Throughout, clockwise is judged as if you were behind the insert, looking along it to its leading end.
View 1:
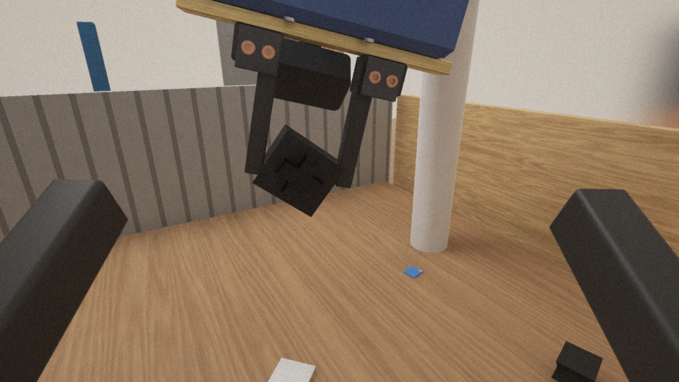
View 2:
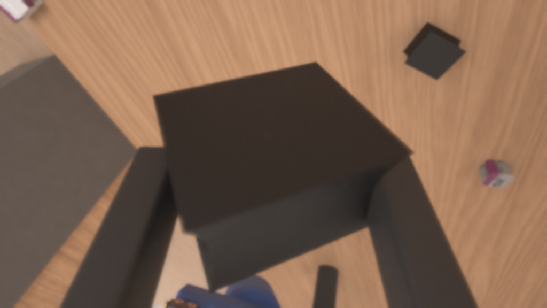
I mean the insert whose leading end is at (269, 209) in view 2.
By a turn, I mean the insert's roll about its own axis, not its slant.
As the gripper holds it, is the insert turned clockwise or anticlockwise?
anticlockwise
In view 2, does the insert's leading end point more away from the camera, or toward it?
away
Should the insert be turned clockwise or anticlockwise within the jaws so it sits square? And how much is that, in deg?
clockwise, 23.8°
